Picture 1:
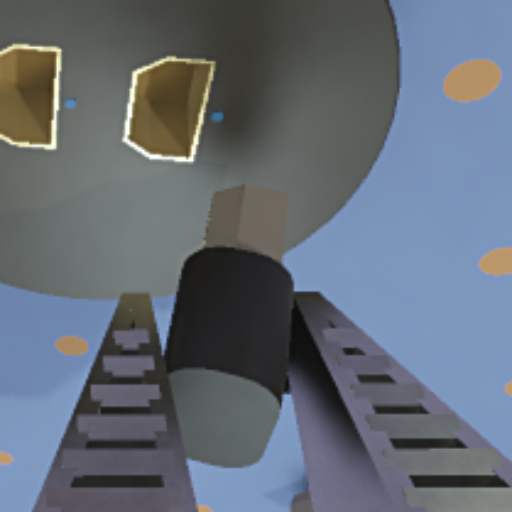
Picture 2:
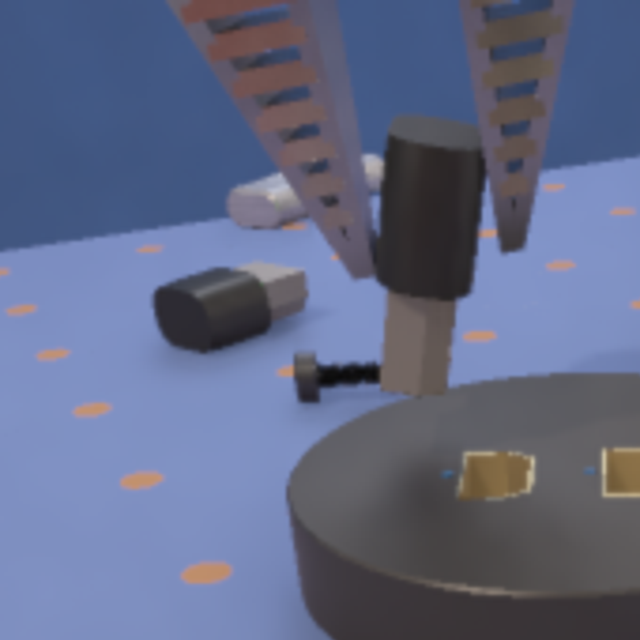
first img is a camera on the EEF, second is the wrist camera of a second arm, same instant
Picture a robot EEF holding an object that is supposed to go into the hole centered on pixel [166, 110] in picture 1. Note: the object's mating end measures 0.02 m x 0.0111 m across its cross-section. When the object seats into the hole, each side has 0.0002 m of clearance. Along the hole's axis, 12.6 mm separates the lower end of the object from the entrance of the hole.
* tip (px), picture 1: (241, 227)
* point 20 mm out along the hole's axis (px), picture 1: (167, 192)
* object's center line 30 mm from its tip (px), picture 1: (219, 375)
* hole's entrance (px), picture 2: (496, 474)
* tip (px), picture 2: (416, 376)
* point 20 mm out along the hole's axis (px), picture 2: (491, 353)
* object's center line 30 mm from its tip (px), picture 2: (434, 185)
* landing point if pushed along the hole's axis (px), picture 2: (422, 447)
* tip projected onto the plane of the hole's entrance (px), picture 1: (235, 176)
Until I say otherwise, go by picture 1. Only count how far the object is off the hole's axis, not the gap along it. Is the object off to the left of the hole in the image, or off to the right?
It's off to the right.
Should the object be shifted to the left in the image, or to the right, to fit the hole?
It should be shifted to the left.
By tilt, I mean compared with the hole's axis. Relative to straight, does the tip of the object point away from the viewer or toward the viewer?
away
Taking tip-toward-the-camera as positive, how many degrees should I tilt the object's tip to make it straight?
3 degrees
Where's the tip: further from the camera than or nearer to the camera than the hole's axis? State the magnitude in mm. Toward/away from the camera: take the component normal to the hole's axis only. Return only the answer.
further, 16.4 mm
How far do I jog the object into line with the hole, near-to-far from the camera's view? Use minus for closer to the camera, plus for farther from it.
-16.4 mm
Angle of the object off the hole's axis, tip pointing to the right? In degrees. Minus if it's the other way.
10
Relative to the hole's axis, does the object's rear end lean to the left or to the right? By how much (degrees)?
left, 10 degrees
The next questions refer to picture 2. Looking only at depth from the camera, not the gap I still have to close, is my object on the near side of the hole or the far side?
It's on the far side.
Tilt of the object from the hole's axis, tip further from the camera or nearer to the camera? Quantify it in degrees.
further, 1 degree
